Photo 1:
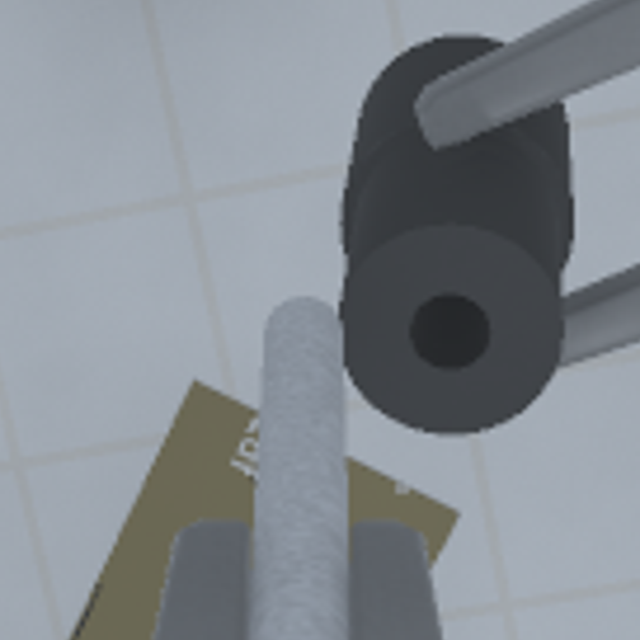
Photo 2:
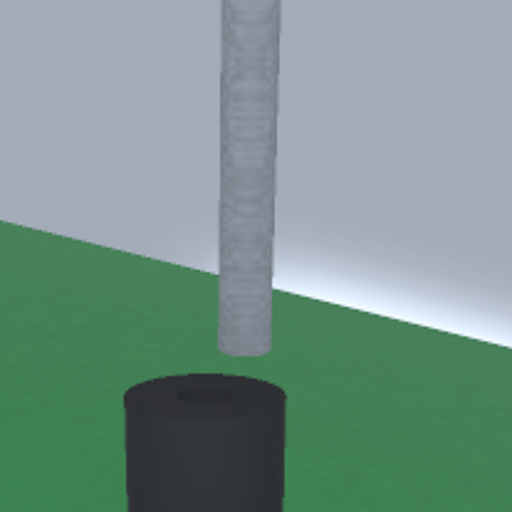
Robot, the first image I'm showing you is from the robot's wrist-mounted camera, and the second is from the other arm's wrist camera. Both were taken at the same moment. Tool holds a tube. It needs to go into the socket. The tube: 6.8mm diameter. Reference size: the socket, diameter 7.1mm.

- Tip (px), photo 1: (303, 333)
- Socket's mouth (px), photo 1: (450, 332)
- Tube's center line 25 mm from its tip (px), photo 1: (302, 448)
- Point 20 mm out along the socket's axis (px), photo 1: (443, 427)
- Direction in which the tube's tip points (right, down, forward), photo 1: [-0.03, -0.44, 0.90]
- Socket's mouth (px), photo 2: (205, 395)
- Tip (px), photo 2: (244, 347)
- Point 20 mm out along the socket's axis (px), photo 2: (204, 229)
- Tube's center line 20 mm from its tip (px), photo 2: (247, 191)
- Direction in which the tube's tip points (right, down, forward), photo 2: [-0.01, 0.88, 0.47]
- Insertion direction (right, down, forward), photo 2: [0.00, 0.92, 0.40]
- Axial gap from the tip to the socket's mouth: 0.003 m
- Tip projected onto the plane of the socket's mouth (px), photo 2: (244, 370)
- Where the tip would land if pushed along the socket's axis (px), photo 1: (306, 320)

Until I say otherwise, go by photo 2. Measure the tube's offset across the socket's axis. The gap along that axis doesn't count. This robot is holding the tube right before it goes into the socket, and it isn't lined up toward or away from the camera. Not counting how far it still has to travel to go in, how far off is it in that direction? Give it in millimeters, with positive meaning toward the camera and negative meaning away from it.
-12 mm

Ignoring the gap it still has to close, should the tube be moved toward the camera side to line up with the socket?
Yes

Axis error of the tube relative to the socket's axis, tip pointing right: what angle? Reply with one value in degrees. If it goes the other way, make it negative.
-0.4

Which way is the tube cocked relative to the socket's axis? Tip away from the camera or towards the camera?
Away

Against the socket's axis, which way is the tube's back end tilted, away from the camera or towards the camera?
Towards
